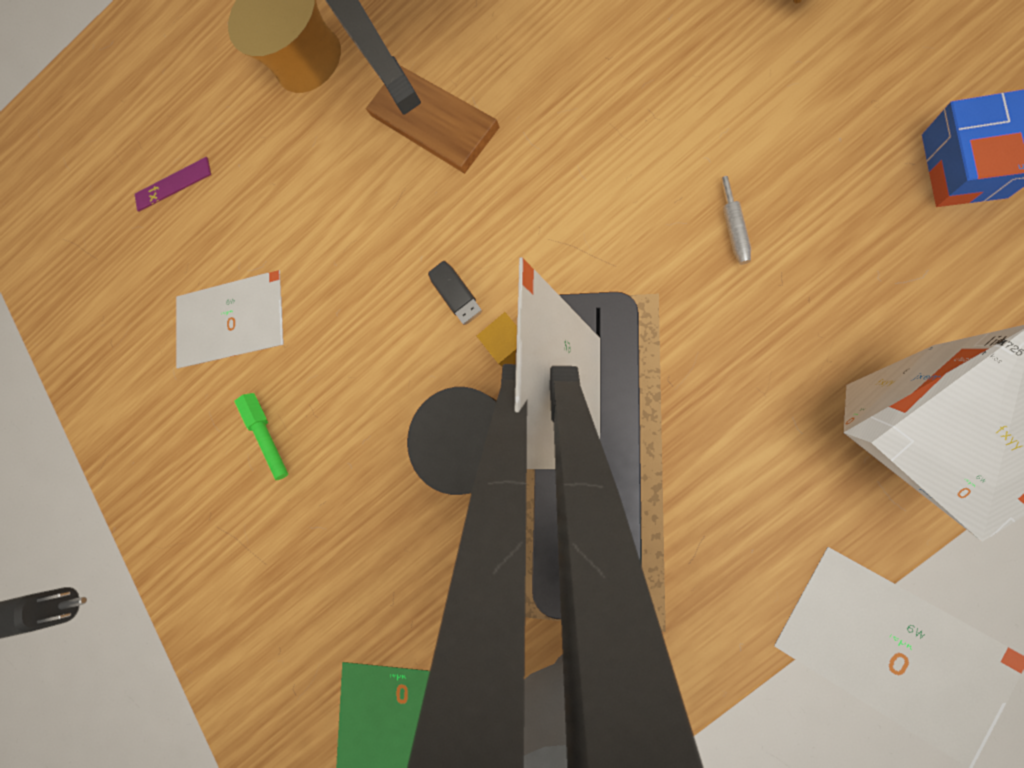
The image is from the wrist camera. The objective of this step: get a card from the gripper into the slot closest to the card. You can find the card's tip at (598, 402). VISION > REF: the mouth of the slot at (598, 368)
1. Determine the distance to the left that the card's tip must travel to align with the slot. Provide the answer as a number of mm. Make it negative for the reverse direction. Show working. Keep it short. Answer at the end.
Tip at (598, 402), slot at (598, 368)
Gap along the axis ≈ 7.8 mm
Pushed straight in, it lands at (600, 405)
Its miss has a component of 0.6 px to the right
Scale that way ≈ 2.38 px/mm
Offset = 0.6 / 2.38 = 0.3 mm
So: 0.3
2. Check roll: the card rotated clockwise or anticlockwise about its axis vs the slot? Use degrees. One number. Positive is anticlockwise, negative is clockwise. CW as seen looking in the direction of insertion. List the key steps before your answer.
Across its tip, its midline runs from (598, 466) to (598, 341)
Matched to the slot, that would run from (598, 466) to (598, 341)
So it's rolled about 0°
So: 0
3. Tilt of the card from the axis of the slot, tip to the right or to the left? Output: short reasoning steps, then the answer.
Tip at (598, 402)
50 mm back along its center line: (561, 382)
If it were straight, that would be at (589, 381)
The difference has a component of 28.2 px to the left
At about 3.2 px/mm, that's 28.2 / 3.2 = 8.8 mm
Its back end leans asin(8.8 / 50) = 10° that way, so its tip points to the right
So: Right
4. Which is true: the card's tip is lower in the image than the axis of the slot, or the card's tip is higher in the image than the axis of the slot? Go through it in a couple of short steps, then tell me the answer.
Tip at (598, 402), slot at (598, 368)
Gap along the axis ≈ 7.8 mm
Pushed straight in, it lands at (600, 405)
Its miss has a component of 36.4 px toward the bottom of the picture
Scale that way ≈ 2.31 px/mm
Offset = 36.4 / 2.31 = 15.8 mm
So: Lower
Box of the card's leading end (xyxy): [597, 341, 600, 466]
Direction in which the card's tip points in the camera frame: [0.40, 0.16, 0.90]
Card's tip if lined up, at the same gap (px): (597, 365)
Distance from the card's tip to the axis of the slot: 15.7 mm
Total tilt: 10°
